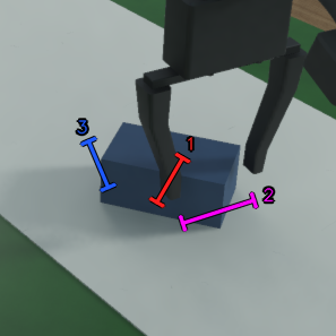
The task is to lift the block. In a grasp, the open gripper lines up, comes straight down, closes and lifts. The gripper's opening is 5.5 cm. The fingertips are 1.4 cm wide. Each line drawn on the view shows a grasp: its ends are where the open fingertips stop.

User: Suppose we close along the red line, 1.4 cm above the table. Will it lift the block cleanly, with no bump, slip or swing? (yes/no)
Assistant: yes
